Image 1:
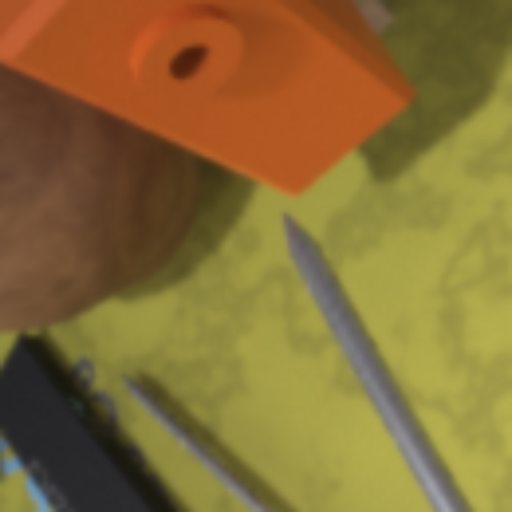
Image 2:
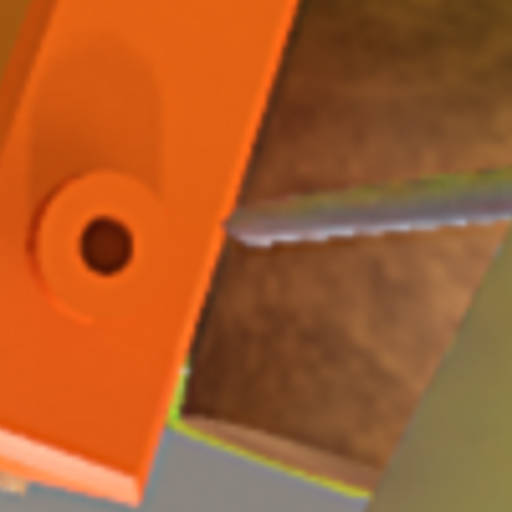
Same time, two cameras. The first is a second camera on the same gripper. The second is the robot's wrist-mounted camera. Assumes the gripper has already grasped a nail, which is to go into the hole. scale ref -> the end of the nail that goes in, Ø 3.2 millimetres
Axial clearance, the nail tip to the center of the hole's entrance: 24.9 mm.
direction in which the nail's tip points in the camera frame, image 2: [-0.46, 0.21, 0.86]
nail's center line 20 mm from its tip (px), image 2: (358, 210)
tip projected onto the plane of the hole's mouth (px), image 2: (99, 236)
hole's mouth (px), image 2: (106, 245)

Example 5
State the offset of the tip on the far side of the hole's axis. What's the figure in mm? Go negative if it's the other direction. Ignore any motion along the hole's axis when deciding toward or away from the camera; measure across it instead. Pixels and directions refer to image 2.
-1
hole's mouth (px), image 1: (190, 62)
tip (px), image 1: (284, 213)
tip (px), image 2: (222, 225)
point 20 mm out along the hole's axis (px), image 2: (203, 237)
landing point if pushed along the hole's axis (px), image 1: (198, 58)

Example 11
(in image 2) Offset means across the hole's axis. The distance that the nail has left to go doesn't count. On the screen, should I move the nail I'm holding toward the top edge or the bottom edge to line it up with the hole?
bottom

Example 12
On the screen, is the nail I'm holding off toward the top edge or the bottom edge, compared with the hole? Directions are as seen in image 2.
top
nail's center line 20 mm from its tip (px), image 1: (373, 372)
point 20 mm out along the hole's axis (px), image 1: (256, 183)

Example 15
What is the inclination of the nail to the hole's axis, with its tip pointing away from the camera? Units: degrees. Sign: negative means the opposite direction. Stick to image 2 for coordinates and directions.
-1

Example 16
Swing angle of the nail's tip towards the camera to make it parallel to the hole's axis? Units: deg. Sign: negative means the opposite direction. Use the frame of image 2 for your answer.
-1
